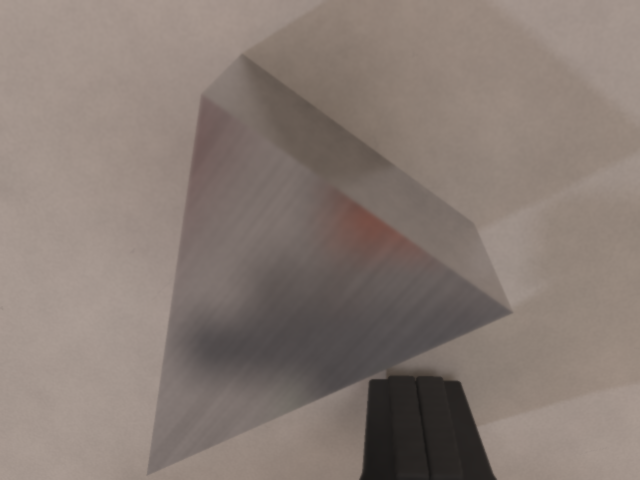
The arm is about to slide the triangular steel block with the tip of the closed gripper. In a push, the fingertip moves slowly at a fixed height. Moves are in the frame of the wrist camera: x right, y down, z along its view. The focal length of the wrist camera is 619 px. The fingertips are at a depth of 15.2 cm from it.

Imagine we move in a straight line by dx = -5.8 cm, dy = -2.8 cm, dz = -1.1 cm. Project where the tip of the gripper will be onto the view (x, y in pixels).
(165, 303)

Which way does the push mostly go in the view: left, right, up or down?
left

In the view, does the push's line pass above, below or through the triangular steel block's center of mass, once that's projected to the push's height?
Below it

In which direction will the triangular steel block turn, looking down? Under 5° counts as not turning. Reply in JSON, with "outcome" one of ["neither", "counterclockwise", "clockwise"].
{"outcome": "clockwise"}

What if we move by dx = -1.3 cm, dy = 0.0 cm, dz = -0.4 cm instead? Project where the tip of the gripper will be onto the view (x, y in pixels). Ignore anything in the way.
(358, 419)
